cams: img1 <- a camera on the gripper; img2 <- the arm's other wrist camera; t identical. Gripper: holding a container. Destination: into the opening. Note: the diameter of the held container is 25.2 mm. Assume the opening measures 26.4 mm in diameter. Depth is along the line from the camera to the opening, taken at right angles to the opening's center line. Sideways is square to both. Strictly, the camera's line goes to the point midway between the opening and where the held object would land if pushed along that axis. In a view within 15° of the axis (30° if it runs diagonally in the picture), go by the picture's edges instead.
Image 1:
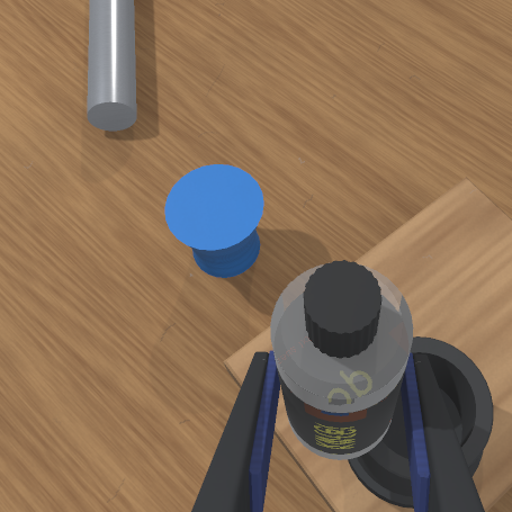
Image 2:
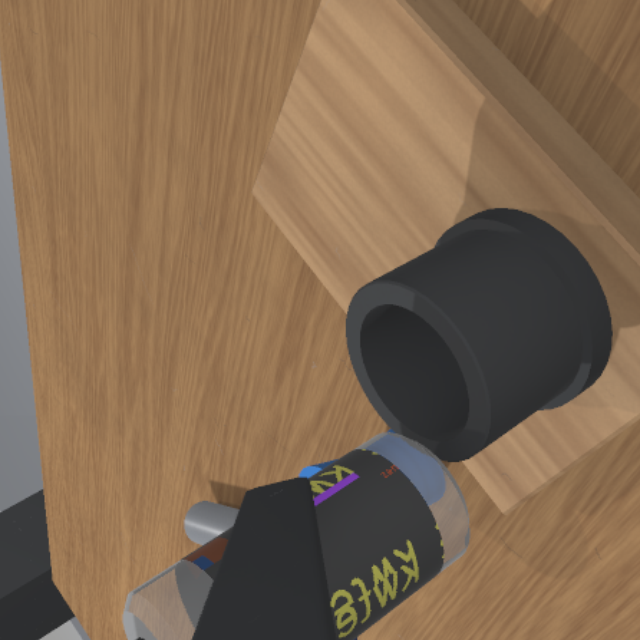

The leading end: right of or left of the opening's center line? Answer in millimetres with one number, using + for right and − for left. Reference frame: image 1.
-20.2
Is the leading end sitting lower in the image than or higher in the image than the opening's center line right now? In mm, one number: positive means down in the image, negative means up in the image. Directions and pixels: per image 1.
1.5
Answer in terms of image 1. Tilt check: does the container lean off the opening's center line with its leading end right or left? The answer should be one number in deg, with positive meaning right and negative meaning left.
0
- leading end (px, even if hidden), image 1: (339, 405)
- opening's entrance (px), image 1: (422, 405)
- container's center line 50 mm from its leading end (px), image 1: (341, 332)
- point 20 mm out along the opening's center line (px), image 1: (431, 381)
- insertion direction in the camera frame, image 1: [0.00, 0.53, 0.85]
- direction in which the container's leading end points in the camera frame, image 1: [0.00, 0.54, 0.84]
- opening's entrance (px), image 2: (411, 373)
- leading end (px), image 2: (423, 490)
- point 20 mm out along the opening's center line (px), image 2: (324, 427)
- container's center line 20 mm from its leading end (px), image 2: (338, 550)
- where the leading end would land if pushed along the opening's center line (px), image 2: (444, 475)
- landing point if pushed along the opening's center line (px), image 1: (339, 411)
